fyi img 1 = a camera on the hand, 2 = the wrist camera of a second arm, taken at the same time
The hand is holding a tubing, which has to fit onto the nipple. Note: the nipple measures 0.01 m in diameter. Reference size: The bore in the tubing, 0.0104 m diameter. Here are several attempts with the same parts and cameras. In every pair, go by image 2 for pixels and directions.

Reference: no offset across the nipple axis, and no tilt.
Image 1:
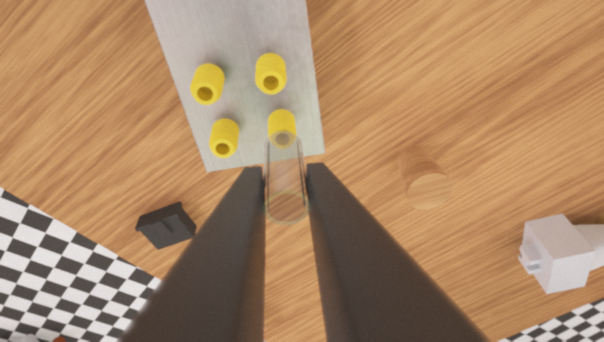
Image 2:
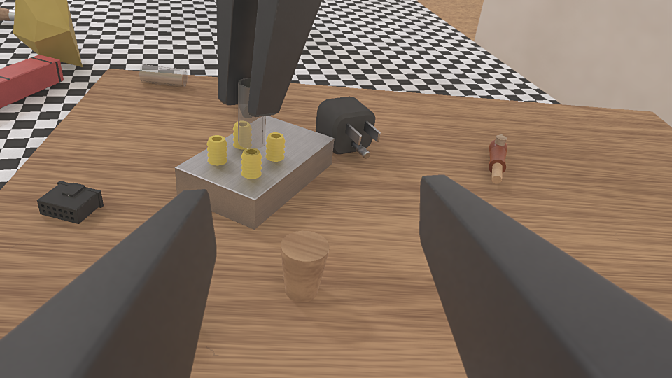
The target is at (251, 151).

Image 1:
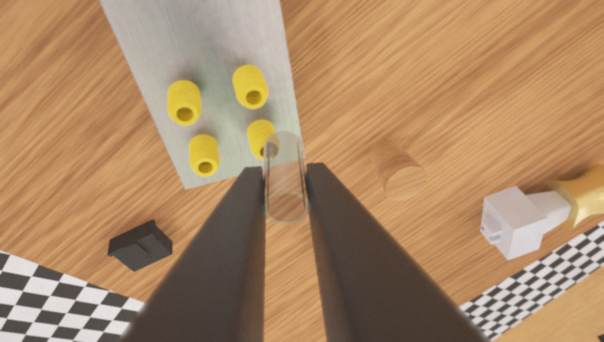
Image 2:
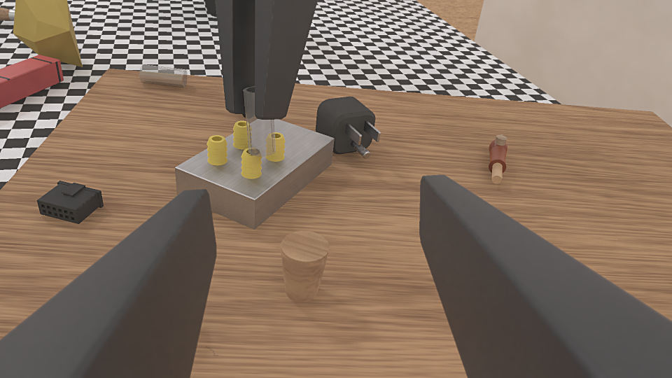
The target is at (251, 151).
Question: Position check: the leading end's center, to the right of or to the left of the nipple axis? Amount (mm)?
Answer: Right, 5.2 mm
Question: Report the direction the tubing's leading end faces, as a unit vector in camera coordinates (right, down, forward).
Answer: [0.01, 0.91, 0.42]

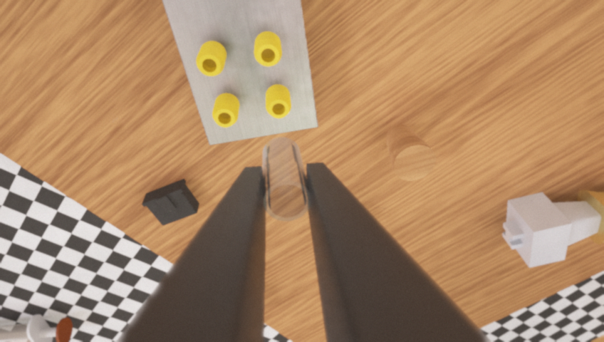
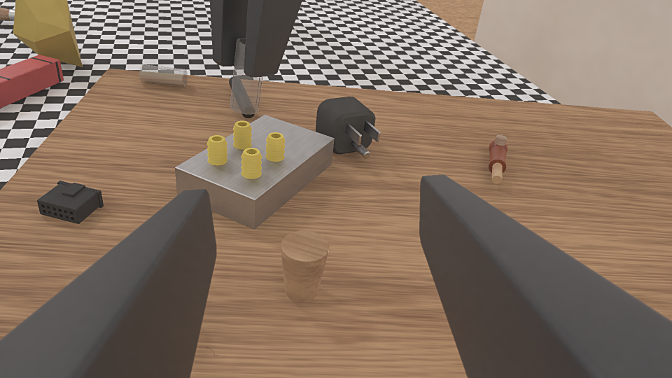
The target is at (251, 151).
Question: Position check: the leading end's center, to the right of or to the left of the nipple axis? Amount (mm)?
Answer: Left, 3.7 mm
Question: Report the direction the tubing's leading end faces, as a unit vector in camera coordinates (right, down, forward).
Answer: [-0.19, 0.87, 0.46]

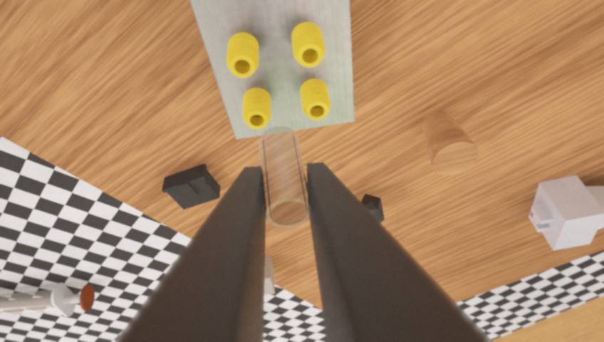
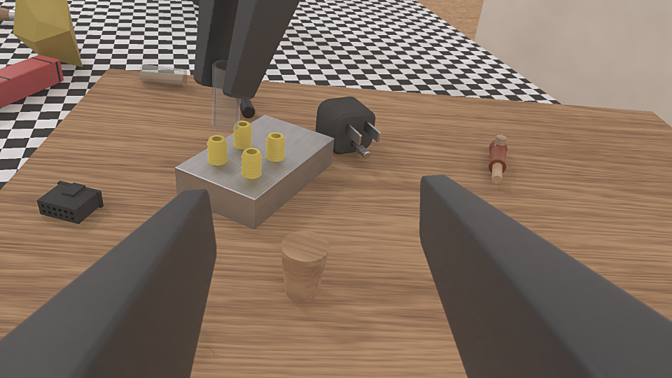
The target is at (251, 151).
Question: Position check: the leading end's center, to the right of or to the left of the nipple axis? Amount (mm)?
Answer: Left, 12.3 mm
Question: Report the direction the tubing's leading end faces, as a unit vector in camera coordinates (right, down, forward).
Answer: [-0.15, 0.81, 0.57]
